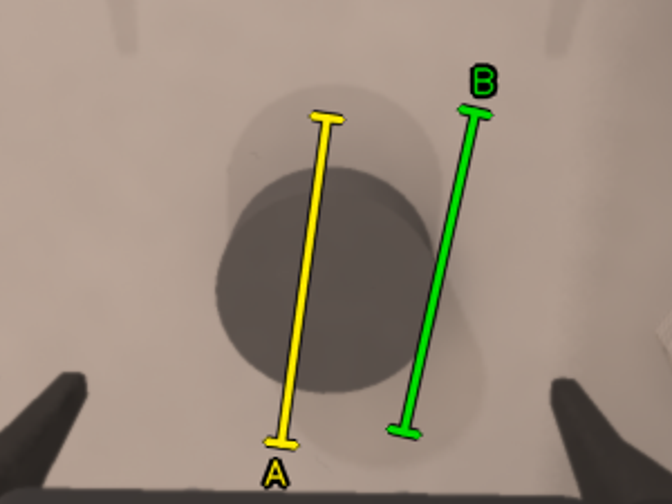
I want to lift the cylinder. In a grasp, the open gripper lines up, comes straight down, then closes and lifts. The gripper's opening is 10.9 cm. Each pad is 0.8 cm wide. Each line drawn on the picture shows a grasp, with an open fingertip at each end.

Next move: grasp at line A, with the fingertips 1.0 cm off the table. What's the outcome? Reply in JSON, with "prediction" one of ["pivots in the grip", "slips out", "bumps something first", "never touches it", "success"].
{"prediction": "success"}
